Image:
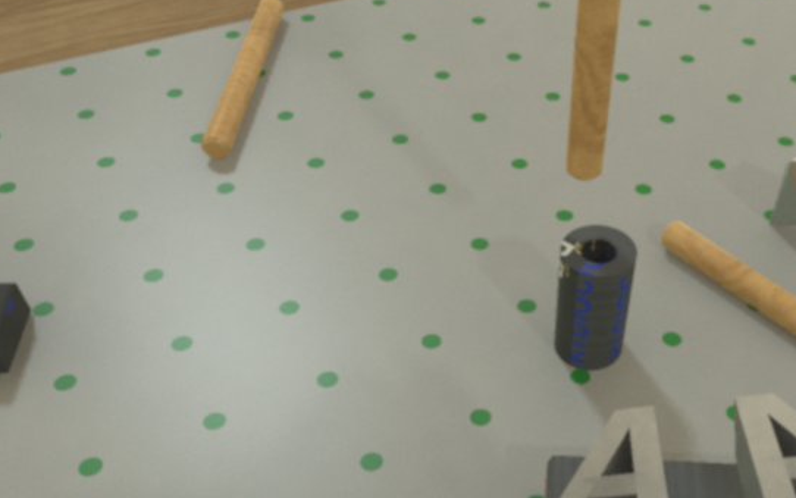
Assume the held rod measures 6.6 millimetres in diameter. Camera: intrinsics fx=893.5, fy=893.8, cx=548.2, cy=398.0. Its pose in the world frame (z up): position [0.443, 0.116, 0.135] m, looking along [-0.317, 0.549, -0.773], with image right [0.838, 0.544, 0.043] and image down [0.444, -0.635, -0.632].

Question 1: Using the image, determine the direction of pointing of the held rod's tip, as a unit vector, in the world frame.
[0.00, -0.01, -1.00]
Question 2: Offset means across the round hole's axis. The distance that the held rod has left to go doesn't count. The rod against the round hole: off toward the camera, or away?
away
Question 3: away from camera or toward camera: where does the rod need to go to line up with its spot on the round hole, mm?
toward camera, 7.0 mm
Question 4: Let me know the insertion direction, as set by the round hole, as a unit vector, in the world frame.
[0.00, 0.00, -1.00]
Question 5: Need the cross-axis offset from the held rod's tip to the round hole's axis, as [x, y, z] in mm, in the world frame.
[6.9, -4.3, 0.0]
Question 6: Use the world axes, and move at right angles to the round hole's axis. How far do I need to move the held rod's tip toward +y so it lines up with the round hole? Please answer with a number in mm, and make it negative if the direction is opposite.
-4.3
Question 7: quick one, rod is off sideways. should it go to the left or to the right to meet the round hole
to the right
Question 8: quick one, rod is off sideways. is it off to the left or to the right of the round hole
to the left
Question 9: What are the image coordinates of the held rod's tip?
(583, 172)
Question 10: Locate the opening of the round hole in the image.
(598, 249)
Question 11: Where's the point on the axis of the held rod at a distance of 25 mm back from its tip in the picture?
(595, 39)
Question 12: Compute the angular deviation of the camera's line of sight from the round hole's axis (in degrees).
49°
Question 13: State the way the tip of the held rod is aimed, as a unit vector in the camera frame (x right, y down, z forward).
[-0.05, 0.64, 0.77]
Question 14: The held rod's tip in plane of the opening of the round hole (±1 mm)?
No
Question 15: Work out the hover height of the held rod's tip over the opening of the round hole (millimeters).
11.5 mm
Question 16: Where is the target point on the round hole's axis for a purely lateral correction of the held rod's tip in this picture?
(604, 199)
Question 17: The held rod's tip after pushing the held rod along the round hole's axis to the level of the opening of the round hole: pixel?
(579, 223)
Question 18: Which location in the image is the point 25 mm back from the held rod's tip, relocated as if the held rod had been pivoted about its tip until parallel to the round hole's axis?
(595, 40)
